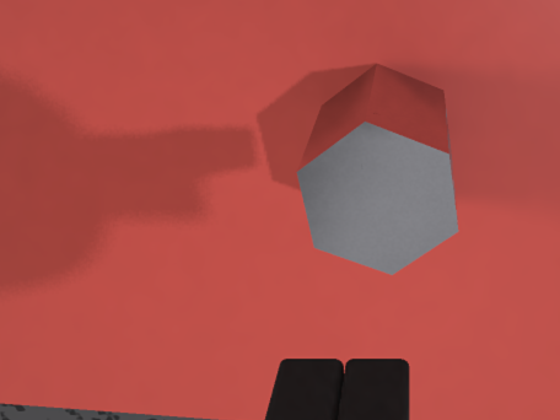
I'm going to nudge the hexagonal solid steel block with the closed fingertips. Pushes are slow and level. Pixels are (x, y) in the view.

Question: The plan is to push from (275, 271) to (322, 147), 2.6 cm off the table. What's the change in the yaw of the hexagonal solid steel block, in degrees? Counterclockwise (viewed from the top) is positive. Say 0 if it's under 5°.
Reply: -46
